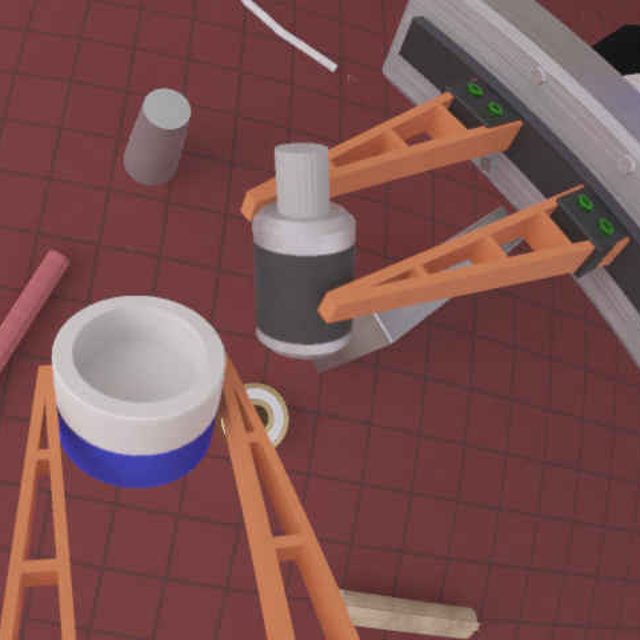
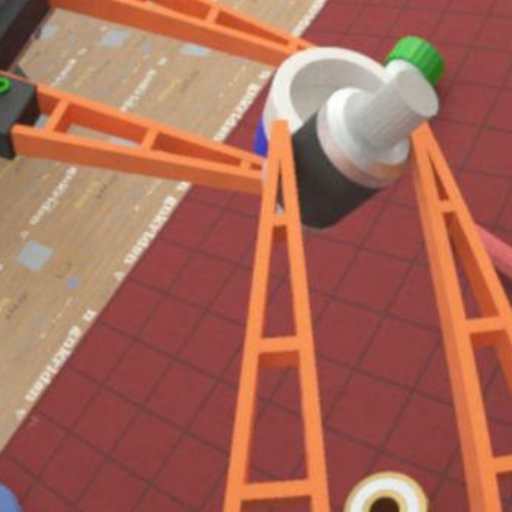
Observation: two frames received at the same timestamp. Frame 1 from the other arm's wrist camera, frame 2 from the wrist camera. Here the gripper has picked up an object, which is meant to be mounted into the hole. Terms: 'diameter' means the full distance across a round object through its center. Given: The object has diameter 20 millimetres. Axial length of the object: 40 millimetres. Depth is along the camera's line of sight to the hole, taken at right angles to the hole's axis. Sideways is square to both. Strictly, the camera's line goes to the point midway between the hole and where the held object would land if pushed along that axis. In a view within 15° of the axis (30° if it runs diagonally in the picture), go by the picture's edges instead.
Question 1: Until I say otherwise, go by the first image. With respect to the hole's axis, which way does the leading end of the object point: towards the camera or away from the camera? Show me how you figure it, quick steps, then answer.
If it were straight, the object would be seen about 48° from end-on
It's seen about 63° from end-on
Its back end leans 63 - 48 = 15° away from the camera, so its leading end points towards the camera
=> Towards
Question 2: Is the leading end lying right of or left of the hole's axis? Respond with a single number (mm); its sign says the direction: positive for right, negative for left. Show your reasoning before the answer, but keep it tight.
Leading end at (304, 340), hole at (139, 351)
Gap along the axis ≈ 3.7 mm
Pushed straight in, it lands at (300, 353)
Its miss has a component of 159.9 px right
Scale that way ≈ 4.8 px/mm
Offset = 159.9 / 4.8 = 33.3 mm
=> 33.3
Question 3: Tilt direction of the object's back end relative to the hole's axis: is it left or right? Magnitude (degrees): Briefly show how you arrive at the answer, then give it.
Leading end at (304, 340)
30 mm back along its center line: (303, 198)
If it were straight, that would be at (334, 219)
The difference has a component of 29.9 px left
At about 5.35 px/mm, that's 29.9 / 5.35 = 5.6 mm
Its back end leans asin(5.6 / 30) = 11° that way, so its leading end points right
=> 11° left
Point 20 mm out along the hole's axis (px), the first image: (142, 275)
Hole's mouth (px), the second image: (344, 100)
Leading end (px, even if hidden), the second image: (297, 194)
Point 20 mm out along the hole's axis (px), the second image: (369, 45)
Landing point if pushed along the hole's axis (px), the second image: (293, 203)
